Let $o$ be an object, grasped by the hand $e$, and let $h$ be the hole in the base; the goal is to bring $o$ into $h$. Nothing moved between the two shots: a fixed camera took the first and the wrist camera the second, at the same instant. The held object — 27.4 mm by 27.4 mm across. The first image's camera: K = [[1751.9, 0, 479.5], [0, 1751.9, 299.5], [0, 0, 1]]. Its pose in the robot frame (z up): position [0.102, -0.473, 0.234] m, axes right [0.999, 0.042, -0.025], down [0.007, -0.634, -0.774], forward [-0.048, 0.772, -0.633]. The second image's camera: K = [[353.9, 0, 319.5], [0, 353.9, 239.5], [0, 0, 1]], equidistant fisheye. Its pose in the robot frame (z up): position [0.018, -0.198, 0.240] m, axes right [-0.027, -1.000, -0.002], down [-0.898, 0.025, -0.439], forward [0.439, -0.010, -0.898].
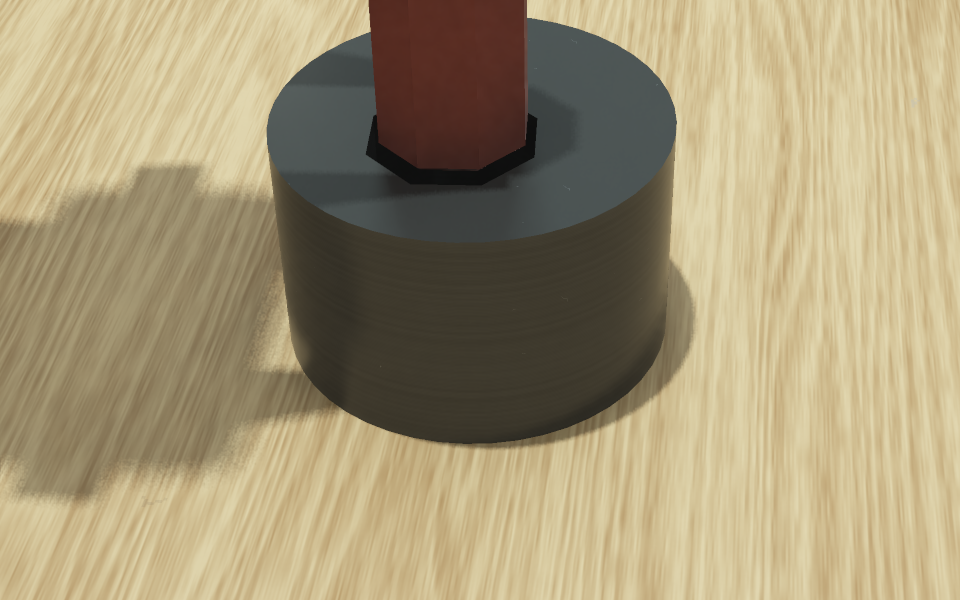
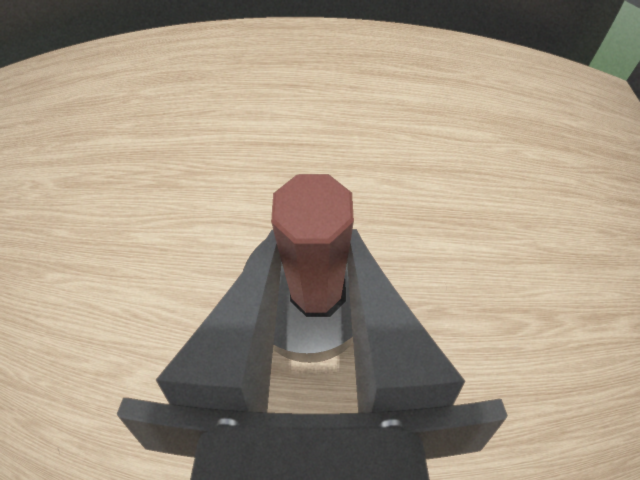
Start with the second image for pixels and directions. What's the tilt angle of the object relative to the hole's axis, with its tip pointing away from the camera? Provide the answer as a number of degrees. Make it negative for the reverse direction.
0
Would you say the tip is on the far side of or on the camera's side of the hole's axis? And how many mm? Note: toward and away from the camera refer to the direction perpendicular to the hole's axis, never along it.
far side, 0.3 mm
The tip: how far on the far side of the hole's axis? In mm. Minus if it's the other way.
0.3
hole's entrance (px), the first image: [452, 136]
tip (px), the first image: [454, 132]
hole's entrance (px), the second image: [318, 290]
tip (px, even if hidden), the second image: [316, 289]
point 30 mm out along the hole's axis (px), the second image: [317, 271]
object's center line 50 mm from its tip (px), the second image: [314, 254]
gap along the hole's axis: 0.2 mm
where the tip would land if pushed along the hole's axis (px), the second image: [316, 289]
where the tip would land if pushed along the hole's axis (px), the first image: [454, 133]
